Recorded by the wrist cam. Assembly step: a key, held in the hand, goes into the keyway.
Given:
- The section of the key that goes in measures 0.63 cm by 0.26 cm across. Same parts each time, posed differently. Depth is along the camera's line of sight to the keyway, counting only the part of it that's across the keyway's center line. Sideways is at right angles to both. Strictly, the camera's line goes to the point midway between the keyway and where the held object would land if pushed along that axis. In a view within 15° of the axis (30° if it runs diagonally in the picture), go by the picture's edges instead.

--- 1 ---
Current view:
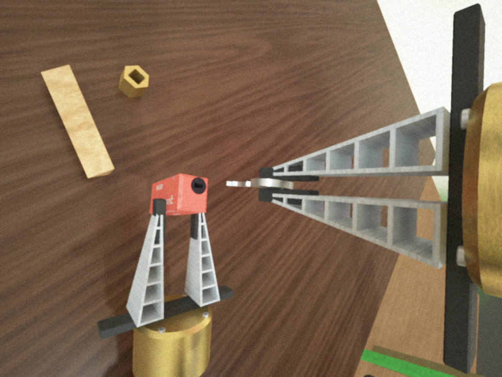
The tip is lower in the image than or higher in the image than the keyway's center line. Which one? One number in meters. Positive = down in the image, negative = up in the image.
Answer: 0.0035
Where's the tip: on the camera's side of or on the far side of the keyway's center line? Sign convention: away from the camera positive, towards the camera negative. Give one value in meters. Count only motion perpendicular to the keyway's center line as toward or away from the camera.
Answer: 0.0076
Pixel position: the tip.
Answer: (227, 183)
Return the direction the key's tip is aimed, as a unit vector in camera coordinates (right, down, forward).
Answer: [-0.66, -0.02, 0.75]

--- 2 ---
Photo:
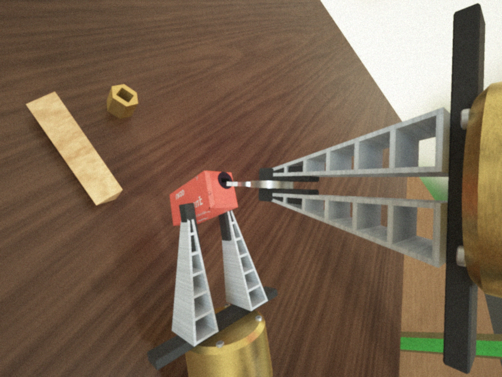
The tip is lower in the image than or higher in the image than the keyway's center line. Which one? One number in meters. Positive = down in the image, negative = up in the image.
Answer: 0.0028
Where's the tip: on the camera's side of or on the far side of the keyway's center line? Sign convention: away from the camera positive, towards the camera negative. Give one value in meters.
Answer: -0.0020
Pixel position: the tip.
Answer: (227, 183)
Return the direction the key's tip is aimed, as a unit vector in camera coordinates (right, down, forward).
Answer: [-0.66, -0.02, 0.75]

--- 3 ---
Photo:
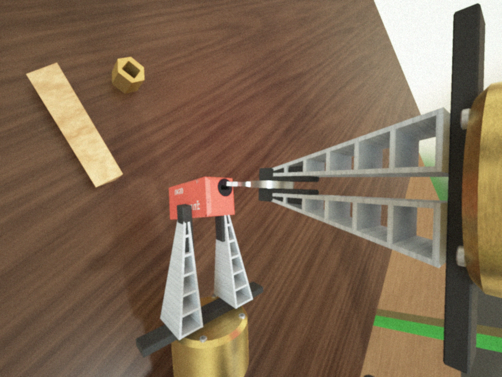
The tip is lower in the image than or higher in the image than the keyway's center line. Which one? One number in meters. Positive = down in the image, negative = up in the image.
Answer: -0.0019
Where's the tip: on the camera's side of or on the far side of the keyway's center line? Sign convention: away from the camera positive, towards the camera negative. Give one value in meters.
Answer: 0.0004
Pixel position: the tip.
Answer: (227, 183)
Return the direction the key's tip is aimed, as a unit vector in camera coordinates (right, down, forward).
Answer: [-0.66, -0.02, 0.75]
